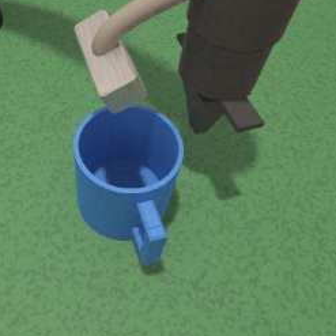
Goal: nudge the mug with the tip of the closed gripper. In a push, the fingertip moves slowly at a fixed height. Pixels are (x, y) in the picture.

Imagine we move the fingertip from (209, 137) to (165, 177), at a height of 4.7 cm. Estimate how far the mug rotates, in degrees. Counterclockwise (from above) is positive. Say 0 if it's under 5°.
-7
